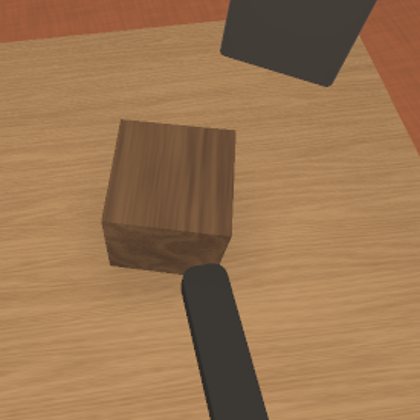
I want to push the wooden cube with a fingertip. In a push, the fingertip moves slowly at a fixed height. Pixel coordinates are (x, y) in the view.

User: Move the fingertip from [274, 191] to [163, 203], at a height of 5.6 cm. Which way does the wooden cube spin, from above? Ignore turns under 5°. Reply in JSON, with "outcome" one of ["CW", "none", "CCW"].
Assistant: {"outcome": "CW"}

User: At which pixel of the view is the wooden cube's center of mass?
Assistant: [168, 202]

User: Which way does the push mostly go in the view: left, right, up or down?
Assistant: left
